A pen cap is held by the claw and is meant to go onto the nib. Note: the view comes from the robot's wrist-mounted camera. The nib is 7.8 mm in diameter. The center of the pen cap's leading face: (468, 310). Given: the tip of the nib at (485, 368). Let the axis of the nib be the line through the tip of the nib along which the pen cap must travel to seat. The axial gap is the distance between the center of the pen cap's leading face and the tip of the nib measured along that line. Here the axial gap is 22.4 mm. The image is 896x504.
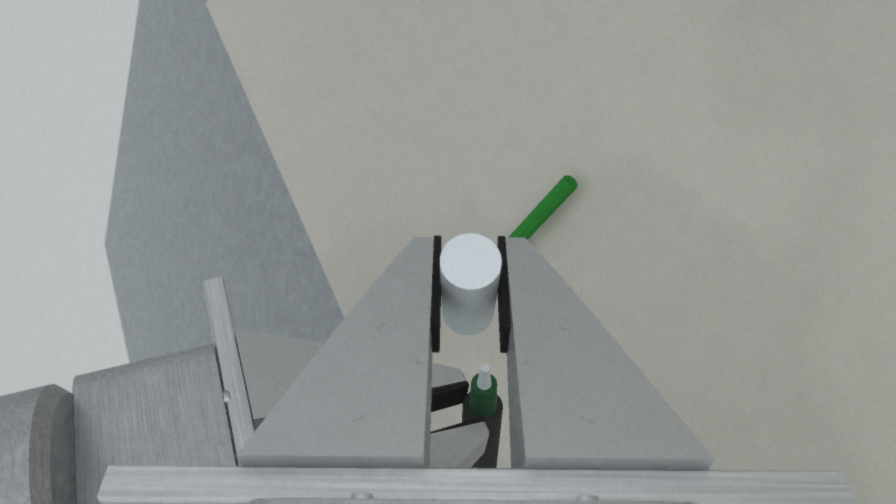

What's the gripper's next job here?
Swing the pen cap's tail end 16 degrees to the far side, pivoting on its leading end. Move the pen cap 4.9 mm right and 1.6 mm to the near side. Then guide it straight on.
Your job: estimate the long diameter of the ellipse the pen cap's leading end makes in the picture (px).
52
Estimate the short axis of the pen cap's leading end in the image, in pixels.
49
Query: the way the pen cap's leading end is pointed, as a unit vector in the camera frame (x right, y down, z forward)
[0.01, 0.43, 0.90]
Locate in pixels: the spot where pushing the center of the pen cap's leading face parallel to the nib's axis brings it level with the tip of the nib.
(466, 361)
